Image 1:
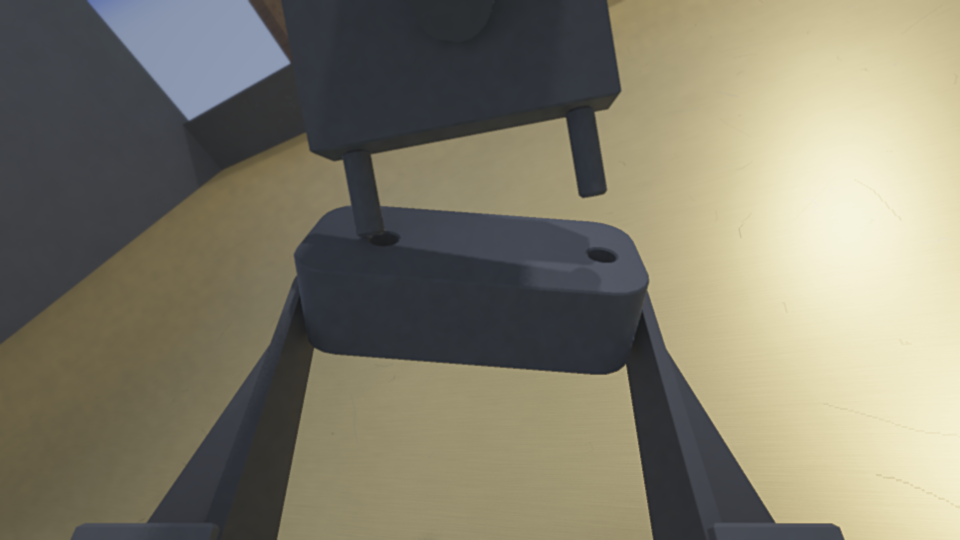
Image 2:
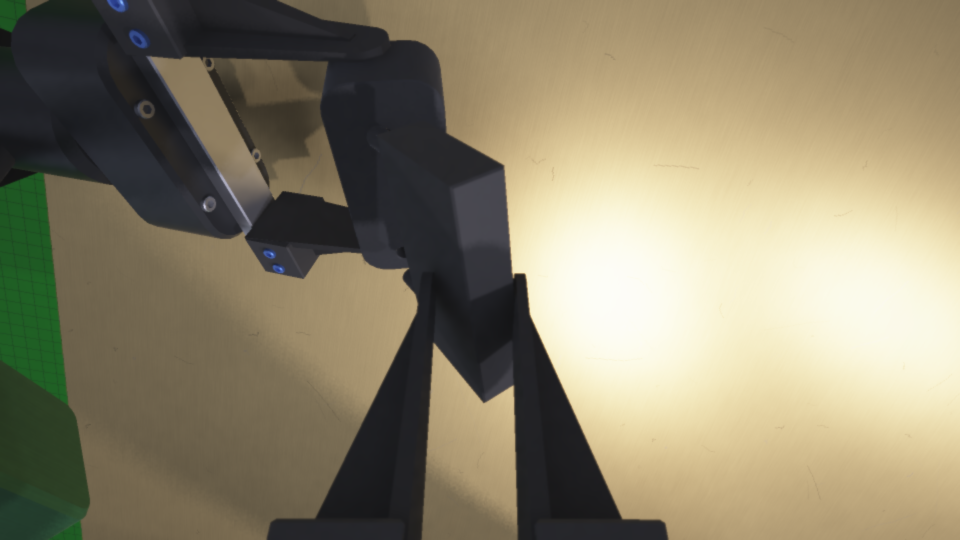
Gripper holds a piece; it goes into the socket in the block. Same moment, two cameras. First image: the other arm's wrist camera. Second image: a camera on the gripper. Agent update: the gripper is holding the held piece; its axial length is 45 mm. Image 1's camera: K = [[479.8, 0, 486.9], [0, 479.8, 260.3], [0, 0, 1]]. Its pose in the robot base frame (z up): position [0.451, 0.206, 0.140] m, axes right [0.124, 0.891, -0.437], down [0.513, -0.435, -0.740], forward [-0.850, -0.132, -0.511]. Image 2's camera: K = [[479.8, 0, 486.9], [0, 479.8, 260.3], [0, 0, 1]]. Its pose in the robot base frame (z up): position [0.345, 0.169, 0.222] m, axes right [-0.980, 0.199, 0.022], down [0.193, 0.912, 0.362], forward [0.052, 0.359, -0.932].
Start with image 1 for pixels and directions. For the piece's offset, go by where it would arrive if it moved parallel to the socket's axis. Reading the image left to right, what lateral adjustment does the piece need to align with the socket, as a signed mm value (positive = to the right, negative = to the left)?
+2.6 mm
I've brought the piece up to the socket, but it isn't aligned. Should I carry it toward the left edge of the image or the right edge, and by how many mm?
The right edge, 2.6 mm
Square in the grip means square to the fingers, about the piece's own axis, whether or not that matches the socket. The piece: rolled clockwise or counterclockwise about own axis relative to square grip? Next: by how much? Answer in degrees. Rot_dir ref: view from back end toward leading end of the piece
Counterclockwise, 8 degrees
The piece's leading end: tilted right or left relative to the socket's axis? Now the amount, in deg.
Right, 14 degrees
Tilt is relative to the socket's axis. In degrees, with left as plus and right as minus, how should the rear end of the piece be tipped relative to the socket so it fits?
-14°
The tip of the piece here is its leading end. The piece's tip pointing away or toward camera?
toward
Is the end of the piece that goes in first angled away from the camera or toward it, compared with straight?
toward
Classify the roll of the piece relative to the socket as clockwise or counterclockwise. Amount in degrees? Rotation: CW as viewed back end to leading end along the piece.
Counterclockwise, 1 degree
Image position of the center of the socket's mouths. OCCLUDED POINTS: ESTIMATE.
(492, 246)
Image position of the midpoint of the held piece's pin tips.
(480, 216)
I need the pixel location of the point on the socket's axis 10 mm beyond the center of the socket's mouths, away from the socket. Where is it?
(496, 197)
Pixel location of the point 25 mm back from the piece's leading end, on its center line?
(456, 78)
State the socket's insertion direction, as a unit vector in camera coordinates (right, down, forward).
[-0.06, 0.86, 0.51]
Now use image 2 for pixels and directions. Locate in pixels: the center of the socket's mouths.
(396, 203)
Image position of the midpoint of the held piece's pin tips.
(394, 212)
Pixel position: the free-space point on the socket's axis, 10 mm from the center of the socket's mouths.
(396, 230)
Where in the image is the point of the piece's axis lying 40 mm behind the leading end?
(479, 290)
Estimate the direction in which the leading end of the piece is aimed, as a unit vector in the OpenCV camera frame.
[-0.55, -0.46, 0.69]
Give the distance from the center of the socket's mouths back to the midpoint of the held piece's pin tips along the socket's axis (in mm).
6.0 mm
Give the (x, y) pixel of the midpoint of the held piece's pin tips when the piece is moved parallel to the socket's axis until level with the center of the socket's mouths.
(395, 196)
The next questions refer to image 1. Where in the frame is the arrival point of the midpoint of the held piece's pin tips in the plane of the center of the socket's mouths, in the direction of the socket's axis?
(479, 245)
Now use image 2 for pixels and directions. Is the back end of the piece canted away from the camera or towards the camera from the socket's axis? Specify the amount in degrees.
Towards, 20 degrees
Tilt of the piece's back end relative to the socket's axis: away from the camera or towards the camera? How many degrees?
Towards, 20 degrees
